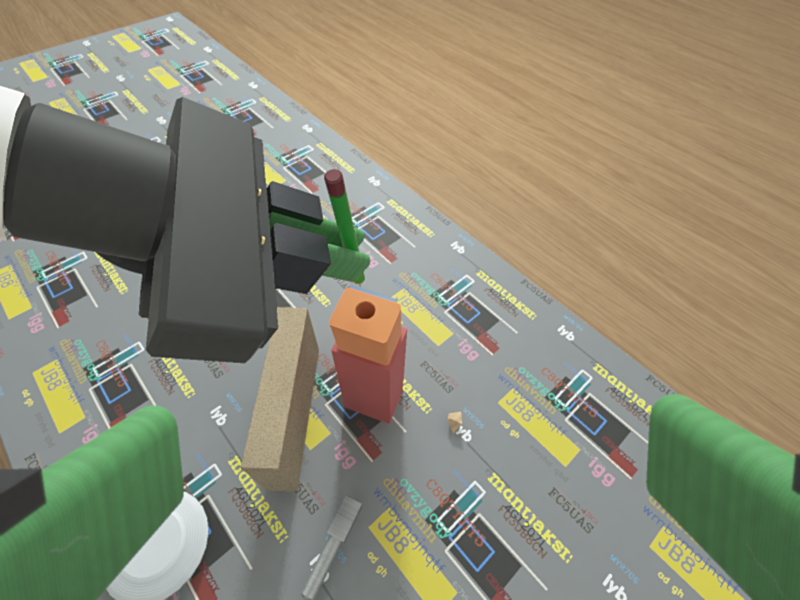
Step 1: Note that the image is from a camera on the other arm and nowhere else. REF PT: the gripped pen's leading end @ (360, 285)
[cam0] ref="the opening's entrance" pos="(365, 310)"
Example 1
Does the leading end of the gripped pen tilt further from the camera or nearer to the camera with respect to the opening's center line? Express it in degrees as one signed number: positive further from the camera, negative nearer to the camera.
4
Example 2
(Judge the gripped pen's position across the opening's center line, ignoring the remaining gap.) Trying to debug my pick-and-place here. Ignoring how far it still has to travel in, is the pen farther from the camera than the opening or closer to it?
Farther
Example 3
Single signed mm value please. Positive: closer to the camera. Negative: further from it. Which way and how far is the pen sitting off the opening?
-12.3
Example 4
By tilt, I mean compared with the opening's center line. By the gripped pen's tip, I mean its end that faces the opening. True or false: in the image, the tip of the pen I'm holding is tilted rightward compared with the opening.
True
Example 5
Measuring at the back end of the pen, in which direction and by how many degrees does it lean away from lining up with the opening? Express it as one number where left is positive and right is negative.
+2°
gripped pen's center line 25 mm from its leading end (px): (356, 268)
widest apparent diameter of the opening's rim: 20 px
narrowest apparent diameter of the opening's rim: 17 px
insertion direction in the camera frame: [0.01, 0.49, 0.87]
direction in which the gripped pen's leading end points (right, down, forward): [0.03, 0.43, 0.90]
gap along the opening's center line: 14.3 mm
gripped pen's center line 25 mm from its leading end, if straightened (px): (356, 266)
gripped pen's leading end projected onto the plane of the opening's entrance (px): (362, 296)
